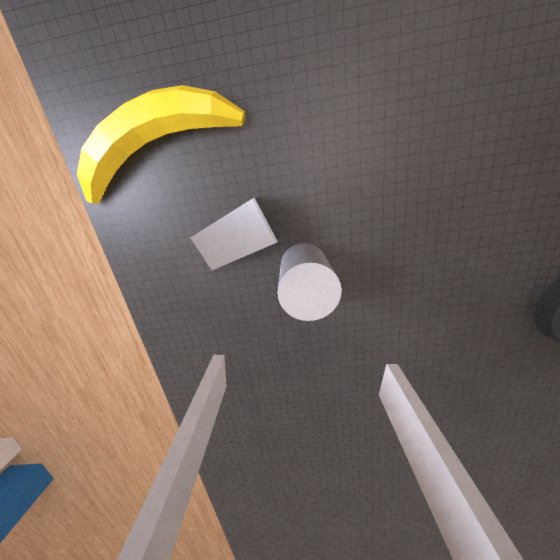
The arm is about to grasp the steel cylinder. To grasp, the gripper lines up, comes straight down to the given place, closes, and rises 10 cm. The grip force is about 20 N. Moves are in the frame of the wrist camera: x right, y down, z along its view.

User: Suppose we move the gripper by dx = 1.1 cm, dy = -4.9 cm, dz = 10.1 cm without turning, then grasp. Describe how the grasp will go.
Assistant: It's held firmly, and lifts cleanly.

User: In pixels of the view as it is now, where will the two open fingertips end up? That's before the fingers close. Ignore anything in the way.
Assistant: [265, 270] and [343, 273]

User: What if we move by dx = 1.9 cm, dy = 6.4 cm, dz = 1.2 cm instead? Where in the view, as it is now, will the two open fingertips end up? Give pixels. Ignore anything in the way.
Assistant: [268, 487] and [407, 497]
